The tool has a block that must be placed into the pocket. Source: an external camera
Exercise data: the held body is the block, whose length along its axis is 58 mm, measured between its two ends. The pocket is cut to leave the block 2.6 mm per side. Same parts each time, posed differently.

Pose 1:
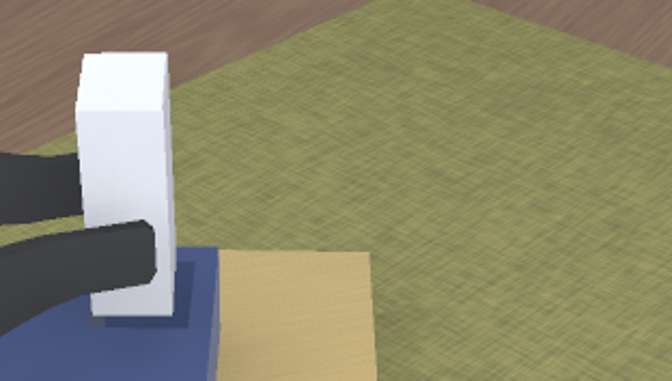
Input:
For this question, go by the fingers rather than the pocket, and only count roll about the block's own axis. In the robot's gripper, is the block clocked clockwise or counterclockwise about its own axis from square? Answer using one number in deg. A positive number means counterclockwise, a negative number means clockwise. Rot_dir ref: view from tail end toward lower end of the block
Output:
-15
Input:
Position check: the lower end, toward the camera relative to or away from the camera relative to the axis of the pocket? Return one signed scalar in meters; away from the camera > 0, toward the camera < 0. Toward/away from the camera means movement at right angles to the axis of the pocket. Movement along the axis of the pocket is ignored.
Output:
-0.0032
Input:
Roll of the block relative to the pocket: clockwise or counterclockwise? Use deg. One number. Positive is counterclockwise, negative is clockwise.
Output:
2
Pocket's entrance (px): [143, 293]
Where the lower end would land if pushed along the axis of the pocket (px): [136, 300]
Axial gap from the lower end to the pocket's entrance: 0.0049 m

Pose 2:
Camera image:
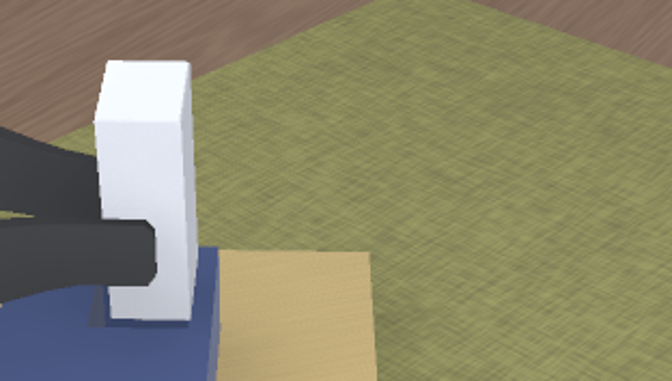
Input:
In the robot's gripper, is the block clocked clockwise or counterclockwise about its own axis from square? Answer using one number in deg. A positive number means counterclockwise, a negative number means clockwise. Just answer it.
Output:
0
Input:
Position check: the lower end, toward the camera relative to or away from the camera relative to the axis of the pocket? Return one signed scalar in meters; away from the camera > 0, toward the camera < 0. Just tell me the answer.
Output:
-0.0006
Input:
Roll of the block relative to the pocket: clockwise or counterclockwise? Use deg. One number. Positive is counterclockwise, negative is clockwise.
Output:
-1
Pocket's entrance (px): [143, 293]
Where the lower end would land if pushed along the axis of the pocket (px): [156, 293]
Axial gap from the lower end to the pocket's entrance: 0.0020 m

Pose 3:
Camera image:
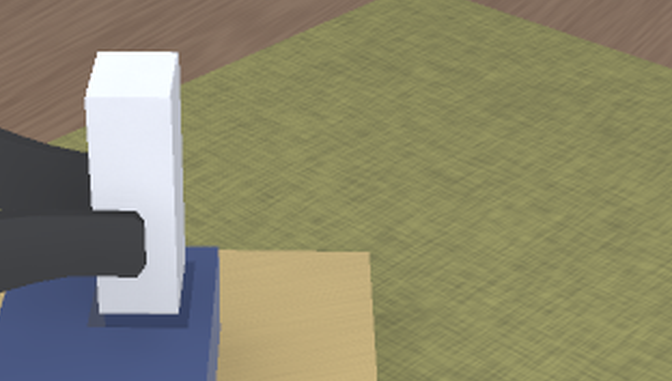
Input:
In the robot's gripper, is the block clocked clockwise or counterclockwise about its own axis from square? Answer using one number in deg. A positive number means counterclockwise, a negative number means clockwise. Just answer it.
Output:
0
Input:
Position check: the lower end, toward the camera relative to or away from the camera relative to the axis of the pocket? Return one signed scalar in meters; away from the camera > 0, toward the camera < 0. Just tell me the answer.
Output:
-0.0002
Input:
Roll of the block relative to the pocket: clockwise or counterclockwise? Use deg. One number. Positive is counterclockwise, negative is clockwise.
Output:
0
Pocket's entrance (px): [143, 293]
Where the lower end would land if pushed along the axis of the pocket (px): [143, 293]
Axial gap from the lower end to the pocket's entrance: 0.0022 m

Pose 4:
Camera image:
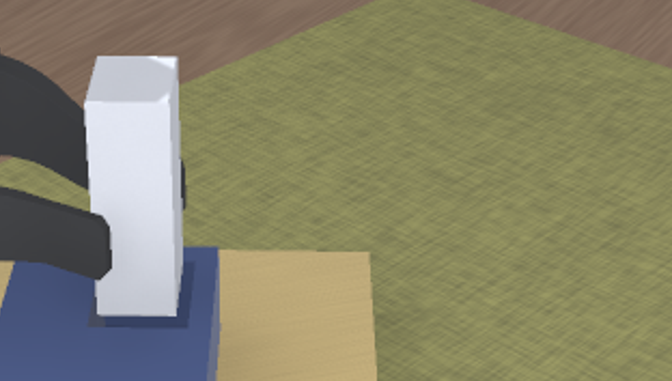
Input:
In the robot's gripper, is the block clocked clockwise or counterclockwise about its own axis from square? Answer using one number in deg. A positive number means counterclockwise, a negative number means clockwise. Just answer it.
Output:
28
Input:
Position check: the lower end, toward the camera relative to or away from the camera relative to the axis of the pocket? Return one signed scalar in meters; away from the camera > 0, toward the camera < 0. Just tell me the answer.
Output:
0.0020
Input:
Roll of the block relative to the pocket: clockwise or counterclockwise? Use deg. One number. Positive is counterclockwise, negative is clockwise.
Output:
0
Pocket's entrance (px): [143, 293]
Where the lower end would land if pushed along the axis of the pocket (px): [141, 288]
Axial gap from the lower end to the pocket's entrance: 0.0002 m
